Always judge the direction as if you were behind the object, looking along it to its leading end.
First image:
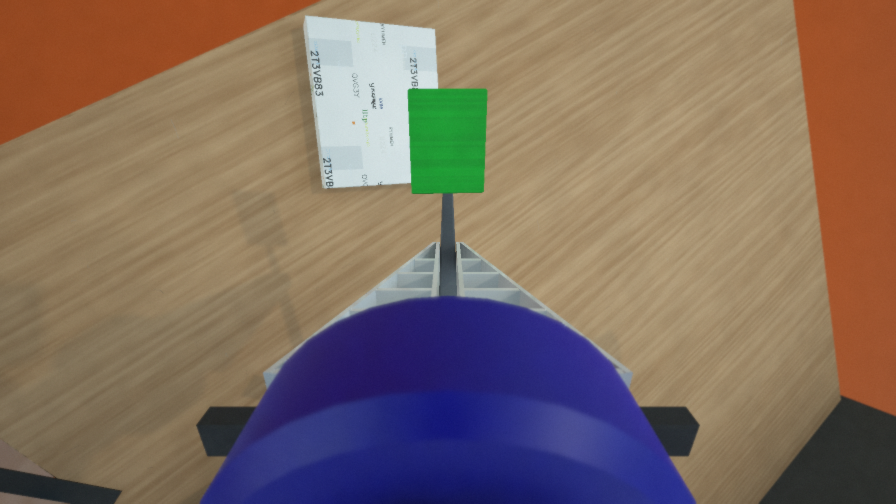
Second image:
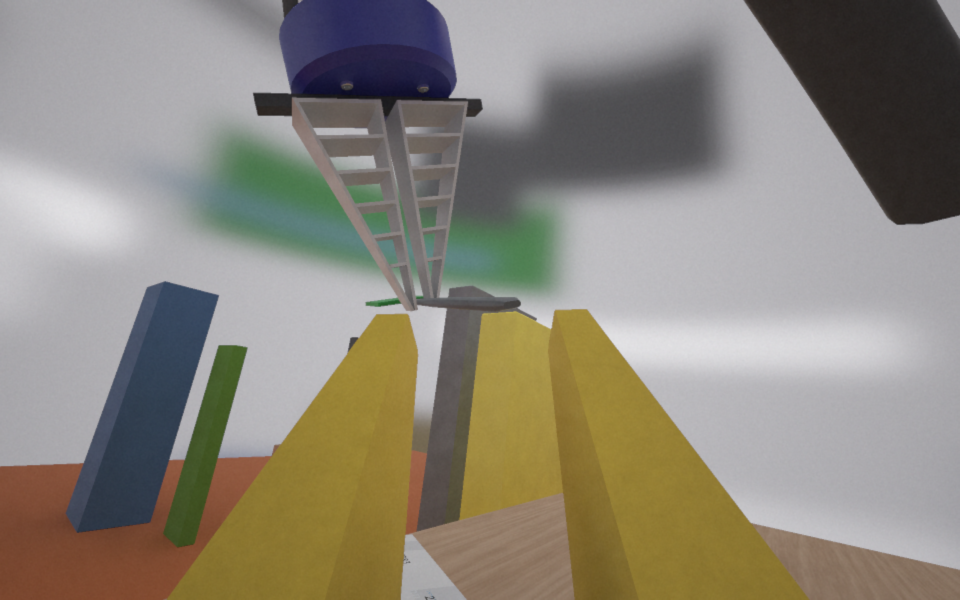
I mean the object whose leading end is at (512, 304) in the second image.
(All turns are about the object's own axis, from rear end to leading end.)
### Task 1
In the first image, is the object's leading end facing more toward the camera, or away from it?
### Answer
Away

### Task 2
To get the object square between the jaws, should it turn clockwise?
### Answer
Yes
